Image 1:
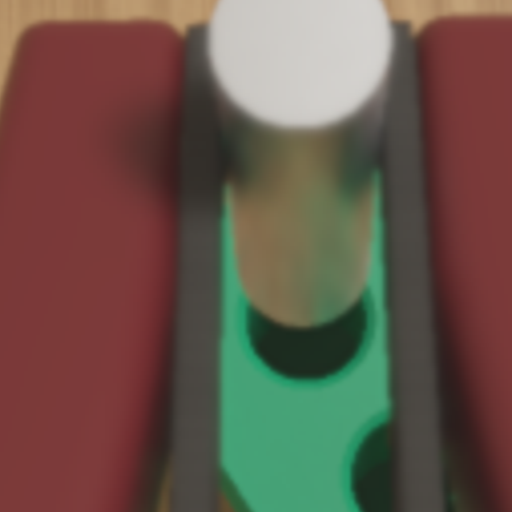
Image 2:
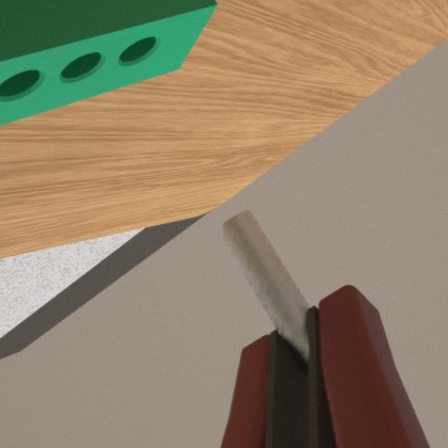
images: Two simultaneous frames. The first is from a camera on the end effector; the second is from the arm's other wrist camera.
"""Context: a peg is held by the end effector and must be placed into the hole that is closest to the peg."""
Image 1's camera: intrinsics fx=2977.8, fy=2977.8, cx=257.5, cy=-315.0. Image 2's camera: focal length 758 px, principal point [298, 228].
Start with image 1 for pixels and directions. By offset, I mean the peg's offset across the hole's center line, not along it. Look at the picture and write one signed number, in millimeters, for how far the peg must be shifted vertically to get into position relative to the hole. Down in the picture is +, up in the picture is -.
-4.1 mm
